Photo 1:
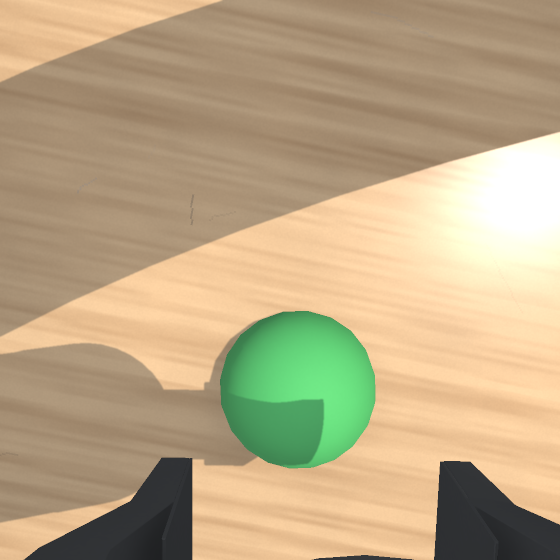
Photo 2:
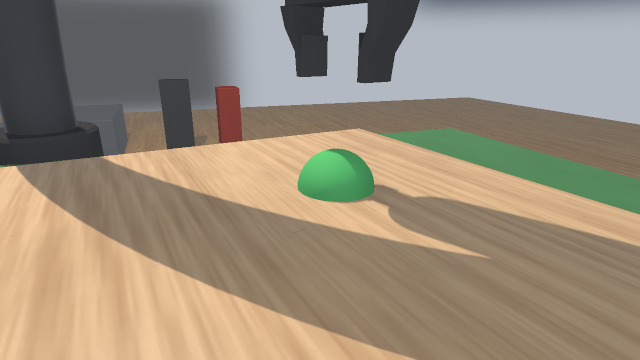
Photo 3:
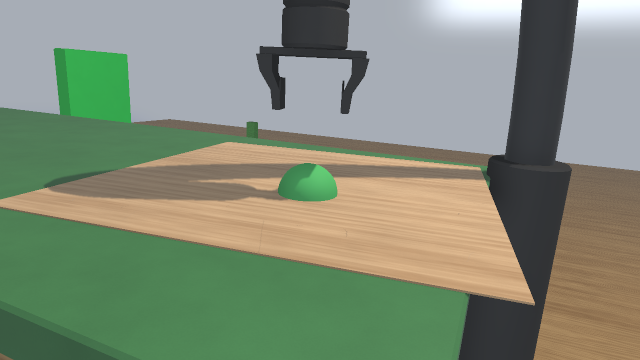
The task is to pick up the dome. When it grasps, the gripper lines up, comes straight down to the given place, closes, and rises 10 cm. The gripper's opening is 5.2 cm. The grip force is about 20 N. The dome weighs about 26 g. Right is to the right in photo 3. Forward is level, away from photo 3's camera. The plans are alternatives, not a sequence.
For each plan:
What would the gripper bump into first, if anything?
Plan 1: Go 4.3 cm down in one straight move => Nothing
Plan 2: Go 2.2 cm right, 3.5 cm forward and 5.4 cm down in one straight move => Nothing
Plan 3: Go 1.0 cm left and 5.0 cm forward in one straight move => Nothing
